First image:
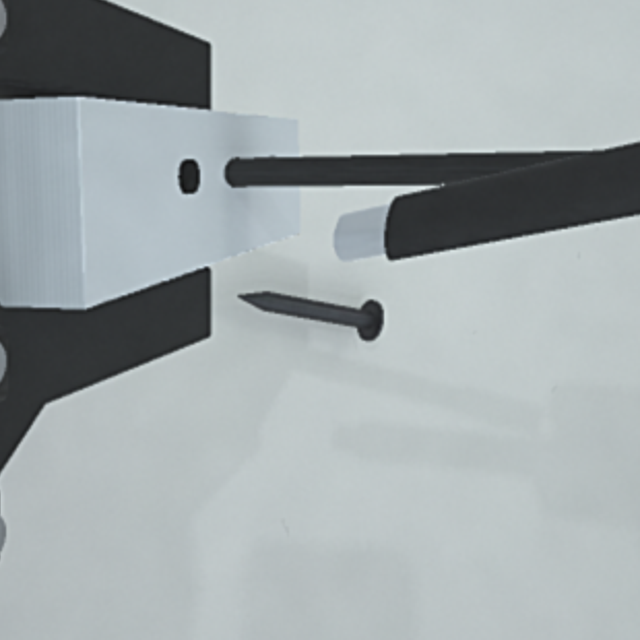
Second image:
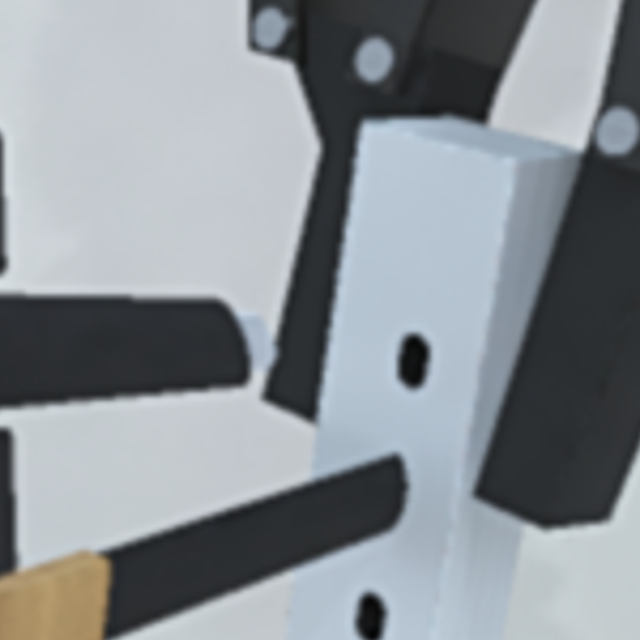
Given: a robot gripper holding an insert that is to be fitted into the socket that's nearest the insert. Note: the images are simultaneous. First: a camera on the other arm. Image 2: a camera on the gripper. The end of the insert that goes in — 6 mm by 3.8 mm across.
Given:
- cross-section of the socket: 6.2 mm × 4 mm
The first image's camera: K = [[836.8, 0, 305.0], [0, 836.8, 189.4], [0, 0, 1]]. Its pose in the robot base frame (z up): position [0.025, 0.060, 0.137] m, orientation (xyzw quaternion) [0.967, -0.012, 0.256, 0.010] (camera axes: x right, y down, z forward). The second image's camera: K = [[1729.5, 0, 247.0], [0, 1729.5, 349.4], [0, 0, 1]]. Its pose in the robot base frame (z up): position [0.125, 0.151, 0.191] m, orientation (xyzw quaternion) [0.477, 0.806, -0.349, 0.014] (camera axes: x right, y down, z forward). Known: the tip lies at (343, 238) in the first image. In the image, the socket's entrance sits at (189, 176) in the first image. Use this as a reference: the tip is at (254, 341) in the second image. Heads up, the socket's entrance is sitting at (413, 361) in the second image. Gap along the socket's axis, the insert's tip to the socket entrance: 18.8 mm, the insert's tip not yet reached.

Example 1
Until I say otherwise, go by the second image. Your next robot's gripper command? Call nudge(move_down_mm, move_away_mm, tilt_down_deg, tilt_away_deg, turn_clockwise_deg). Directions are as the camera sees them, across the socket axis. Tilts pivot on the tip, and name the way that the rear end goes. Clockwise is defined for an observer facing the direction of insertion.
nudge(5.7, -4.5, 4, 16, 36)
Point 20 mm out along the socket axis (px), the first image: (359, 174)
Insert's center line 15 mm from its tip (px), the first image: (478, 210)
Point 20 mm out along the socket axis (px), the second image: (296, 392)
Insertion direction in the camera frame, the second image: [0.63, -0.14, 0.76]
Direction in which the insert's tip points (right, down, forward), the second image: [0.42, -0.02, 0.91]
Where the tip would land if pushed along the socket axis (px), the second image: (366, 316)
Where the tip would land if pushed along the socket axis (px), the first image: (180, 236)
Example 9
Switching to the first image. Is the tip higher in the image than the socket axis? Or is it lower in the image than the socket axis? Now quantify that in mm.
7 mm lower
